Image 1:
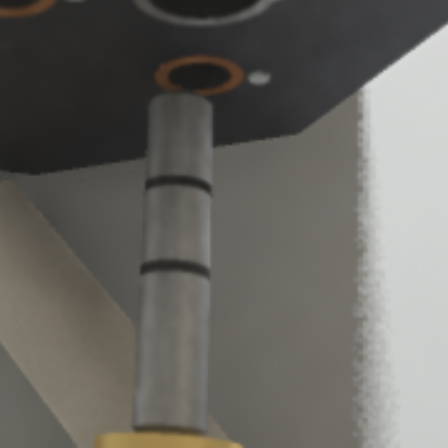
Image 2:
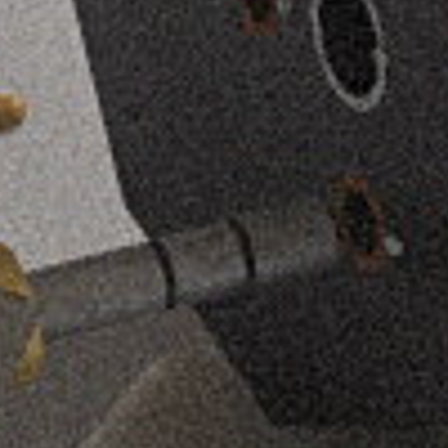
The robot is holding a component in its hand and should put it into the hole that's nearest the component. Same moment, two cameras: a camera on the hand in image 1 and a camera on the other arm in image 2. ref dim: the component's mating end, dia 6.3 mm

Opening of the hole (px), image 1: [199, 76]
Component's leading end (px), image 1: [181, 97]
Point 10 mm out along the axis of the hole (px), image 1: [203, 173]
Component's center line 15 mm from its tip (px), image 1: [175, 251]
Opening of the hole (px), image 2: [360, 222]
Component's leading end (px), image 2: [332, 230]
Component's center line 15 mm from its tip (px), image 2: [178, 270]
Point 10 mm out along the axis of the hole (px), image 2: [261, 250]
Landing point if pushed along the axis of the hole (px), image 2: [350, 225]
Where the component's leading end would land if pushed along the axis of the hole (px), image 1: [180, 80]

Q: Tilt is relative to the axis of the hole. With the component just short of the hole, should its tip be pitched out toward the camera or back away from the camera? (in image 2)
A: Back away from the camera

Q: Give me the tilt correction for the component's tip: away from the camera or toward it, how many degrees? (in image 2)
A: Away from the camera, 3°

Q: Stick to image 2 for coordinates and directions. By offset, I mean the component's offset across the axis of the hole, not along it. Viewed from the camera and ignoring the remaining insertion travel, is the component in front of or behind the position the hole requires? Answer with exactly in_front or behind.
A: behind

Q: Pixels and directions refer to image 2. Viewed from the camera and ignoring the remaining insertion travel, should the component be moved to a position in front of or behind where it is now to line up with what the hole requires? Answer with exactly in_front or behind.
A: in_front

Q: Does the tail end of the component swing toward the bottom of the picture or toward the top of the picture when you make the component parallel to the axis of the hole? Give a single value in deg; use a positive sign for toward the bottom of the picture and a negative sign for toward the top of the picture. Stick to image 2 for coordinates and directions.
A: 1

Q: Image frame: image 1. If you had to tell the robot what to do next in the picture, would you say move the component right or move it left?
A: I'd say move it right.

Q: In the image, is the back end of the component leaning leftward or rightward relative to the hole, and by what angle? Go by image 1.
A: Leftward, 3°
